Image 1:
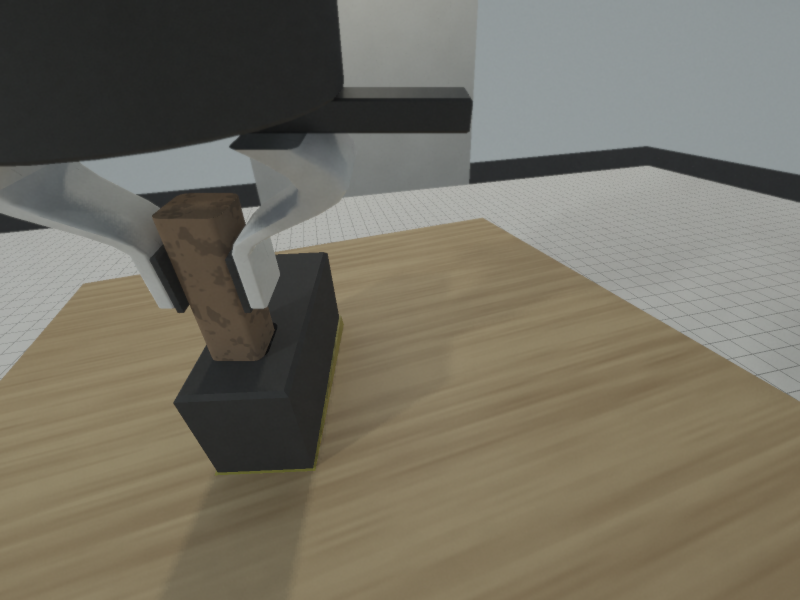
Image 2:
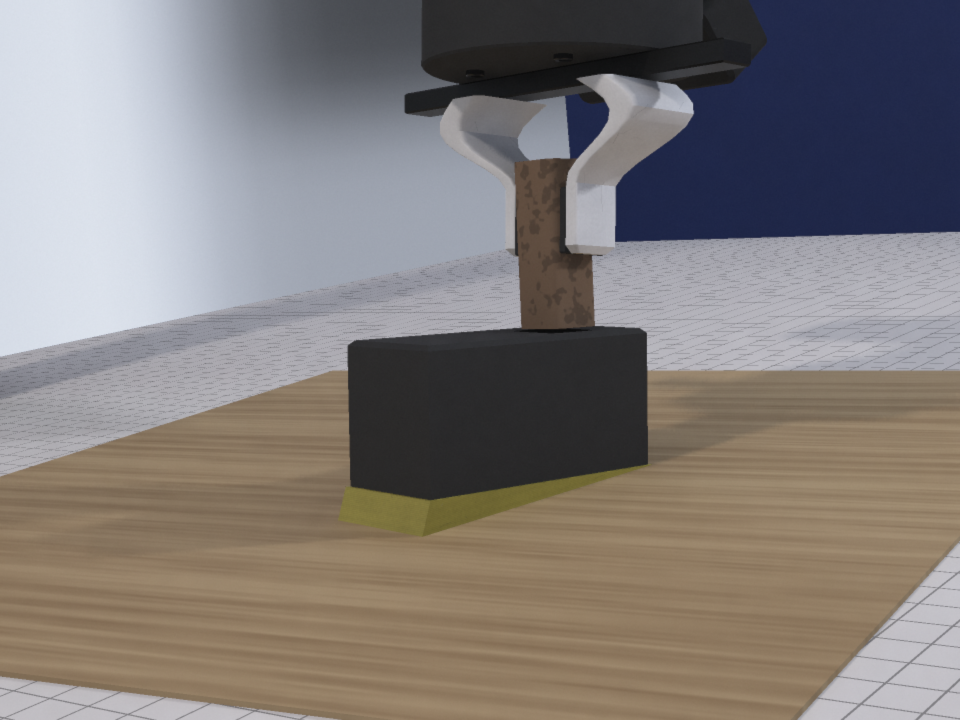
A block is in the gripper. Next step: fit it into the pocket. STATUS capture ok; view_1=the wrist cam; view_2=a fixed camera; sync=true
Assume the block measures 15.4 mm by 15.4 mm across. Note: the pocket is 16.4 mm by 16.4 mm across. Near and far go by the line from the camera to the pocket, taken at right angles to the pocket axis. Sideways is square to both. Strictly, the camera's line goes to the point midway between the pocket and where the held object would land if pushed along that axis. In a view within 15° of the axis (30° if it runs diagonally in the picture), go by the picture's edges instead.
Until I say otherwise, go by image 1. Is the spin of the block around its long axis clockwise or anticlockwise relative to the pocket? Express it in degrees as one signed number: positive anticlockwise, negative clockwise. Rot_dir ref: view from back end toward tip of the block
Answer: -1
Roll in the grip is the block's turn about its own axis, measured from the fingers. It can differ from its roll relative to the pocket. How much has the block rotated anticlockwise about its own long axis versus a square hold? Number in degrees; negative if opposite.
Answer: 0
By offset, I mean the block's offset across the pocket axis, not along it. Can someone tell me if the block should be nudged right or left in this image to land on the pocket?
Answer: It should be nudged right.
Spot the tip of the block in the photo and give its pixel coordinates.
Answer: (244, 342)
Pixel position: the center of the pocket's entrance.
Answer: (247, 340)
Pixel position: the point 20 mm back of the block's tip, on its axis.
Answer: (226, 289)
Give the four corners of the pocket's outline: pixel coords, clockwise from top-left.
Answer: (230, 324), (279, 321), (266, 357), (211, 360)
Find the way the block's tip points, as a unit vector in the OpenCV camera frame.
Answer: [0.00, 0.80, 0.60]
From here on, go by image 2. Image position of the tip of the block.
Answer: (558, 327)
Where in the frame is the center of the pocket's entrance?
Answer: (552, 330)
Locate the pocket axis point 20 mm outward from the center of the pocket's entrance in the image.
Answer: (552, 255)
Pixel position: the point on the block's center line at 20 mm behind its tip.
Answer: (555, 252)
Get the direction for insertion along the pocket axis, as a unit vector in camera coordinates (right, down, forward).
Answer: [0.02, 1.00, 0.08]
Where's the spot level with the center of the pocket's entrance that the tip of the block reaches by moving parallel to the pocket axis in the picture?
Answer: (558, 330)
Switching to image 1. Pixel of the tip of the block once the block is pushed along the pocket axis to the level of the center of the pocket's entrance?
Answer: (245, 344)
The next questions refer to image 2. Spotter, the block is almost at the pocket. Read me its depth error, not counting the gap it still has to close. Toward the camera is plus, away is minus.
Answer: -1.4 mm
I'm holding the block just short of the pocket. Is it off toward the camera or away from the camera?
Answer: It's off away from the camera.
